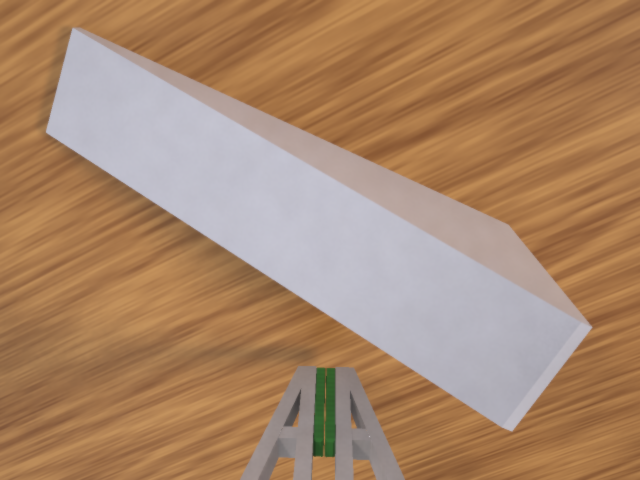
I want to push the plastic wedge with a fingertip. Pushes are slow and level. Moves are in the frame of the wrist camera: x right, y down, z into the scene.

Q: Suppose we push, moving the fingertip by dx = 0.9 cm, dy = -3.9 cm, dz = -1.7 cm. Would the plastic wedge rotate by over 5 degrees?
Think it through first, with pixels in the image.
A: The push goes from (325, 374) to (371, 207).
In the image, it goes mostly up.
The center of mass is at (346, 228). Projected to the push's height, it's at (346, 217).
The push's line passes right of the center of mass.
Pushing up, right of the center of mass, turns it counterclockwise.
Answer: Yes.
